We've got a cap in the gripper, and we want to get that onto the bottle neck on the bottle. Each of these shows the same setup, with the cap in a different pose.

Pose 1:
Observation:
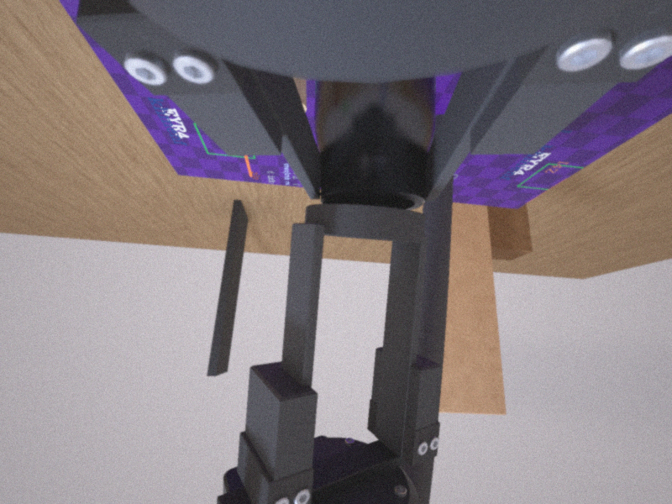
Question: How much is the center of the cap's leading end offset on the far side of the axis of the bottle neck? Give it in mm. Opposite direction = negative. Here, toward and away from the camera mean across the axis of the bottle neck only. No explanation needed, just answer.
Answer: -2.5

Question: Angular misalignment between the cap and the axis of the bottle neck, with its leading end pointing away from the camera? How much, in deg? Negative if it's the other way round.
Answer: -5

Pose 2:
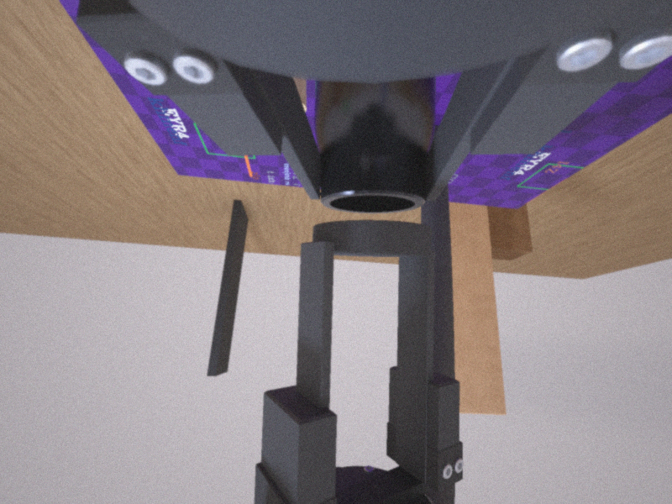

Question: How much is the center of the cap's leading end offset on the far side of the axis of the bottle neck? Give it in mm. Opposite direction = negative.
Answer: 0.0

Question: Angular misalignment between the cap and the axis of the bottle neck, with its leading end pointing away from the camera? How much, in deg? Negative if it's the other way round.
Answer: 0

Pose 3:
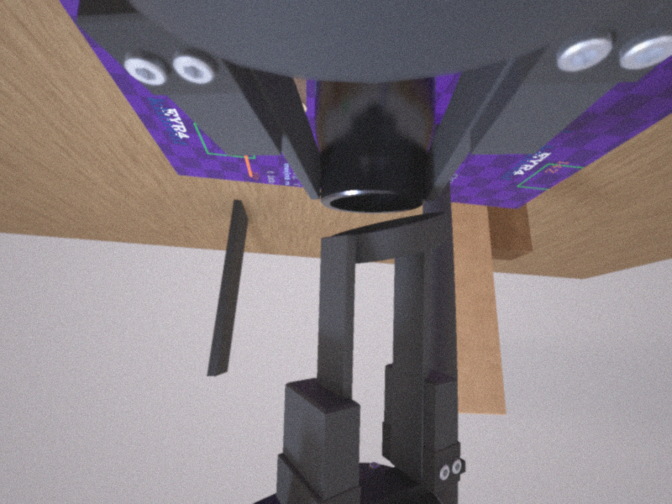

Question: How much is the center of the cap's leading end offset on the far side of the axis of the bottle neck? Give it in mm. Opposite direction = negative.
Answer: +2.1

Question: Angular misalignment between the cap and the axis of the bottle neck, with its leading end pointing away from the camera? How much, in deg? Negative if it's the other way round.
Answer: -12

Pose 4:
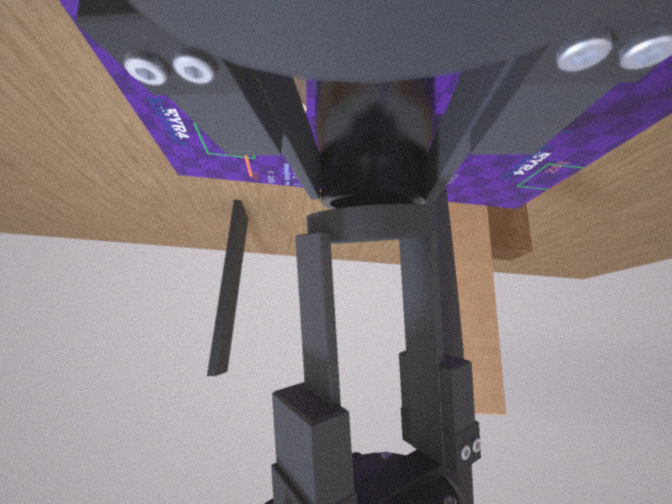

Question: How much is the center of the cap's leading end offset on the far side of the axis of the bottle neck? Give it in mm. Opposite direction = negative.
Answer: -8.0

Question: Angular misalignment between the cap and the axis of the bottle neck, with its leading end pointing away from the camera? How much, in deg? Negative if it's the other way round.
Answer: -4

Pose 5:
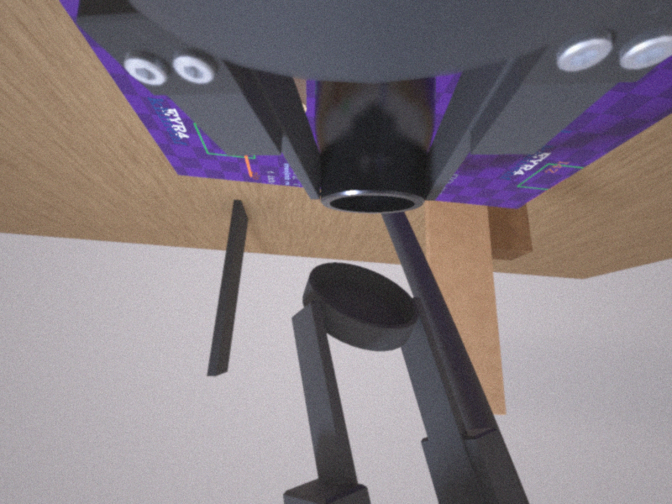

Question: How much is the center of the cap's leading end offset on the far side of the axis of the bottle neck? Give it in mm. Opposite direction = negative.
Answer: +2.7

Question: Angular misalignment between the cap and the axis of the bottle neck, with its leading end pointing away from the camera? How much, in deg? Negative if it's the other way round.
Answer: -24

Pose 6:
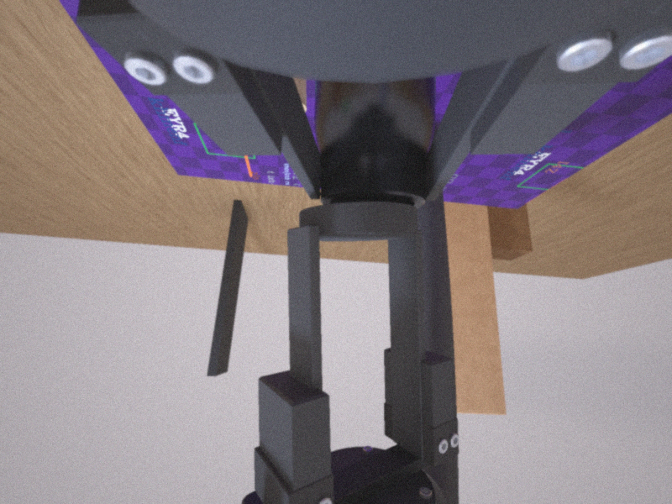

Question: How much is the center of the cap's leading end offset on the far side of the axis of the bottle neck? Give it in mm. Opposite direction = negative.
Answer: -0.6

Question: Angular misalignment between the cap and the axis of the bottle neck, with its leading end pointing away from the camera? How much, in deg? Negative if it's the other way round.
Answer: -2

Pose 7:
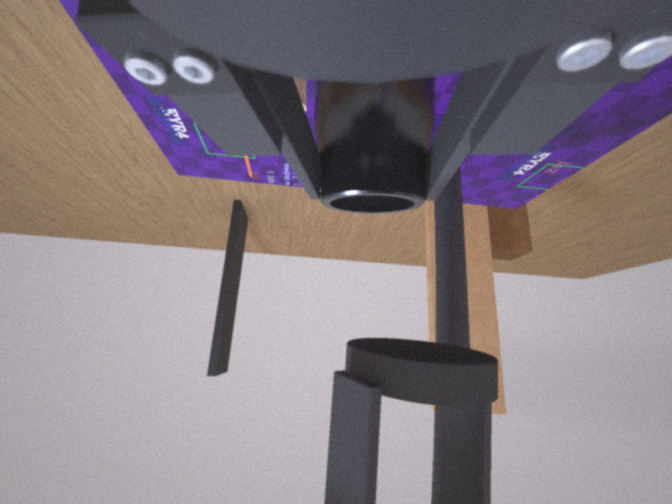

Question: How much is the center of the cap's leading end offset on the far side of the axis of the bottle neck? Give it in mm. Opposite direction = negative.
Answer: -20.9

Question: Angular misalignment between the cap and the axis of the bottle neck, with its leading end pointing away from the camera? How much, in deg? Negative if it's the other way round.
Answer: +5

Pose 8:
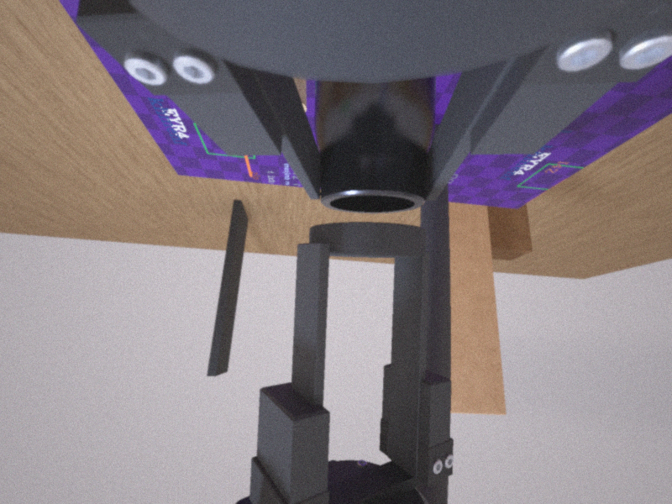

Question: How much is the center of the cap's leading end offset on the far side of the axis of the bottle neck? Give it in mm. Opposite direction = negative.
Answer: +2.4

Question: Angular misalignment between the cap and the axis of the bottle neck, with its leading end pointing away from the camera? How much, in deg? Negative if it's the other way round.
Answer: 0
